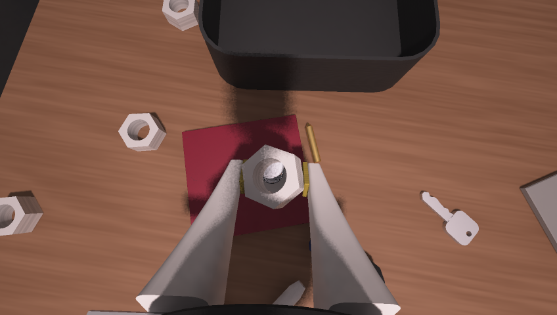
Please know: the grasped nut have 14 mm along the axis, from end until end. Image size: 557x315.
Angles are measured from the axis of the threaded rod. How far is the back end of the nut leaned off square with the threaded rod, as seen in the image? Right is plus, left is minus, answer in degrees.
-18.2°
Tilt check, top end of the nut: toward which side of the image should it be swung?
Right
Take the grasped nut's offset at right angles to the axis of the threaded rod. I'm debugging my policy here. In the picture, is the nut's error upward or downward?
Downward
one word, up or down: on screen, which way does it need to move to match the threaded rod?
up
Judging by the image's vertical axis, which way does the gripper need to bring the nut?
Up
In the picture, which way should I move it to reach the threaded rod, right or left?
left
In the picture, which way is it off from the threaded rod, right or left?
right
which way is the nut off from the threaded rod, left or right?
right
